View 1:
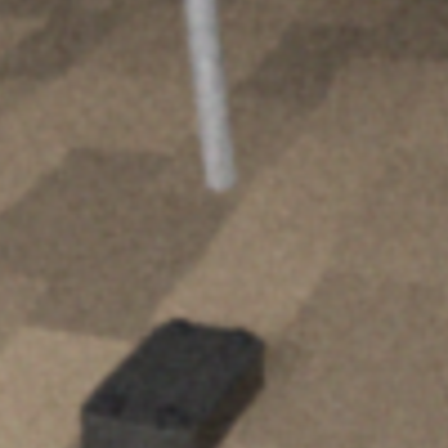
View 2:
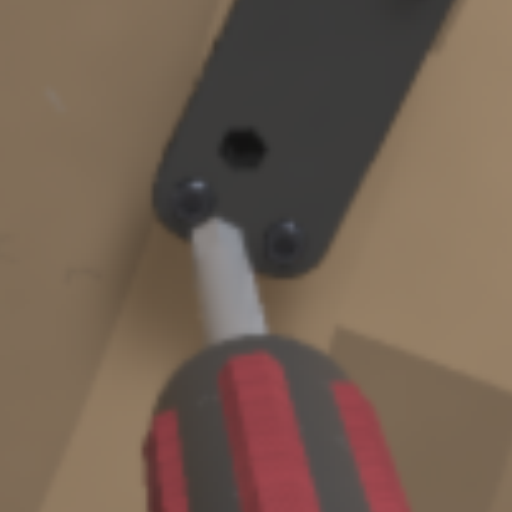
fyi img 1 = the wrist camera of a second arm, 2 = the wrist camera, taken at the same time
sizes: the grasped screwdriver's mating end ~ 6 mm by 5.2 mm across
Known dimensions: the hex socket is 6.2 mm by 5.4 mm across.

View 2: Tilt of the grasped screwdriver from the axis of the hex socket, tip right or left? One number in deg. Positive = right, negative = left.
-8

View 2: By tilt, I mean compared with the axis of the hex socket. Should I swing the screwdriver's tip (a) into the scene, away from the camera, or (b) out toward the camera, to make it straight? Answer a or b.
b

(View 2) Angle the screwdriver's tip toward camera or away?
toward
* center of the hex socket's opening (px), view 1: (210, 354)
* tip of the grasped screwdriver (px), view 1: (221, 185)
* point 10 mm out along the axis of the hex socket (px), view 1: (212, 307)
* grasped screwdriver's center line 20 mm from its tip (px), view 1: (210, 84)
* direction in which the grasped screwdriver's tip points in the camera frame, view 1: [0.15, 0.88, 0.45]
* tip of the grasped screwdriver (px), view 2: (215, 243)
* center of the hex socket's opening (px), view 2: (242, 149)
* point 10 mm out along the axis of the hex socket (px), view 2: (237, 174)
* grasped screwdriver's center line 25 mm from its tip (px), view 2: (233, 322)
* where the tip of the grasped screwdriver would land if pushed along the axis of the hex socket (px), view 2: (237, 146)
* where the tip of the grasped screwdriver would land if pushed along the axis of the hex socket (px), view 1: (214, 354)
